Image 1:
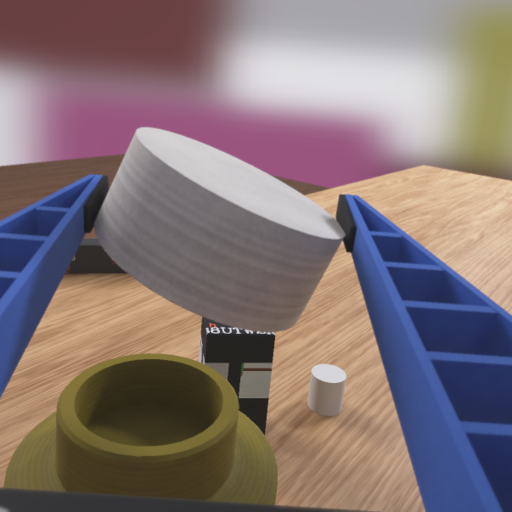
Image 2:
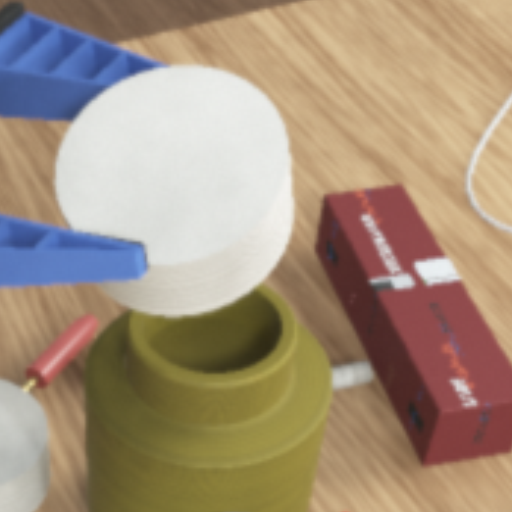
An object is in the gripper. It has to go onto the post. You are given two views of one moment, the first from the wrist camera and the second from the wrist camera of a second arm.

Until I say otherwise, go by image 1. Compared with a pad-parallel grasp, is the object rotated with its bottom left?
yes

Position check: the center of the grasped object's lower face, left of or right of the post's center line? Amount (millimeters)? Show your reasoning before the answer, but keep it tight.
Bottom at [199, 264], post at [150, 397]
Gap along the axis ≈ 42.8 mm
Pushed straight on, it lands at [189, 412]
Its miss has a component of 39.5 px right
Scale that way ≈ 3.63 px/mm
Offset = 39.5 / 3.63 = 10.9 mm
Answer: 10.9 mm right

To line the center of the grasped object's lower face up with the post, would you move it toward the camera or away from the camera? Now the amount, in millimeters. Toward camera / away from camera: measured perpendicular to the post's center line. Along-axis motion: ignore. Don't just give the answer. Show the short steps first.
Image 1: bottom at [199, 264], post at [150, 397]
Image 2: bottom at [182, 219], post at [211, 323]
Let g be the gap along the axis, d the offset away from image 1's camera, and s the offset to the right in image 1
s ≈ 10.9 mm
In image 1 it looks 31.8 mm out along the axis: 0.84 g + 0.55 d - 0.02 s = 31.8
In image 2 it looks -9.9 mm across the axis (right is positive): 0.95 d - 0.32 s = -9.9
Solving: g = 42.5 mm, d = -6.7 mm
Answer: 6.7 mm away

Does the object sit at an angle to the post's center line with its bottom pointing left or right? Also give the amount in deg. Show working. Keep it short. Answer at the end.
Bottom at [199, 264]
20 mm back along its center line: [234, 196]
If it were straight, that would be at [205, 188]
The difference has a component of 29.2 px right
At about 4.0 px/mm, that's 29.2 / 4.0 = 7.3 mm
Its rear end leans asin(7.3 / 20) = 21° that way, so its bottom points left
Answer: 21 deg left
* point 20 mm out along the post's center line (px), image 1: [154, 332]
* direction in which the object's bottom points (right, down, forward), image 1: [-0.44, 0.88, 0.18]
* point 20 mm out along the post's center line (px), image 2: [216, 270]
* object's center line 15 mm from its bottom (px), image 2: [174, 186]
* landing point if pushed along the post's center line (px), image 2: [176, 340]
